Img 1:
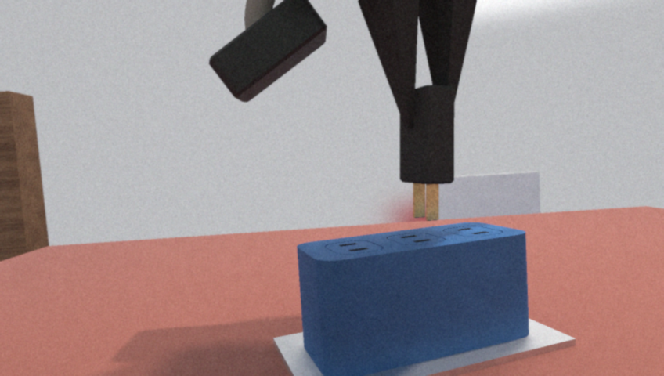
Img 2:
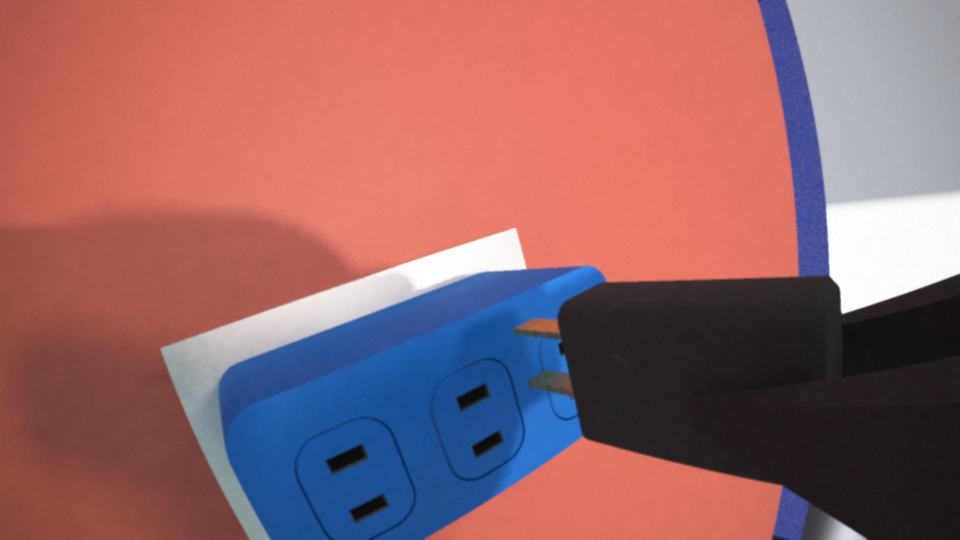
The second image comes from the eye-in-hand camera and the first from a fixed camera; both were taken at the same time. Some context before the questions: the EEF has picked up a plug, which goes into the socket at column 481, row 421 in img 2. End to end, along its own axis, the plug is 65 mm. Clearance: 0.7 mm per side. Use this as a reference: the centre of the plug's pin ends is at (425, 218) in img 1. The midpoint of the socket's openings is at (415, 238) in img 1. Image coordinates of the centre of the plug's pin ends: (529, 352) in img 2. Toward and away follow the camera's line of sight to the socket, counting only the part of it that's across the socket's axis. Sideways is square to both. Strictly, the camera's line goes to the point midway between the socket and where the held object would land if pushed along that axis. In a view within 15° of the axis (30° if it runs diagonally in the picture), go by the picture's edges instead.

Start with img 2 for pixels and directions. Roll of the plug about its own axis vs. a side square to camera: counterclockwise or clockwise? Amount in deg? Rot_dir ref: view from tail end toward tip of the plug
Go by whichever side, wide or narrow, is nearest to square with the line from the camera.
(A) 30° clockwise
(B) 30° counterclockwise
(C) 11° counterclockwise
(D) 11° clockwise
B
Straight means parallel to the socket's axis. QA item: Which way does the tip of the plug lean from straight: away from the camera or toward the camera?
The tip leans 3° toward the camera.
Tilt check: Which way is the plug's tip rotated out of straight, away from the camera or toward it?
The tip is rotated 3° toward the camera.
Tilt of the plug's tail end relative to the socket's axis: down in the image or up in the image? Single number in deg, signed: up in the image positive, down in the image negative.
+1
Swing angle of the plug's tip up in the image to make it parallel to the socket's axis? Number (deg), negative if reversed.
+1
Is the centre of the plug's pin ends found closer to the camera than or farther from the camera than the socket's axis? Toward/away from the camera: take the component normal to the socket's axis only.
Farther
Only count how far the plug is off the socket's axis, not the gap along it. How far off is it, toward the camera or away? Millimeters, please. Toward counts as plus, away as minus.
-2.6 mm
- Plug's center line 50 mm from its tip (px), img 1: (425, 119)
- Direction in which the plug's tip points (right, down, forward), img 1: [0.01, 1.00, 0.06]
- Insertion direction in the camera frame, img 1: [0.06, 1.00, 0.07]
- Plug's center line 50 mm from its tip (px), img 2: (745, 378)
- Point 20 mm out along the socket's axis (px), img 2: (537, 444)
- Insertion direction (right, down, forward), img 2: [-0.55, 0.03, 0.84]
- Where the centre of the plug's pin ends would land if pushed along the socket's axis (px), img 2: (512, 349)
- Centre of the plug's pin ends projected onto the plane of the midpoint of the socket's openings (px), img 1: (426, 231)
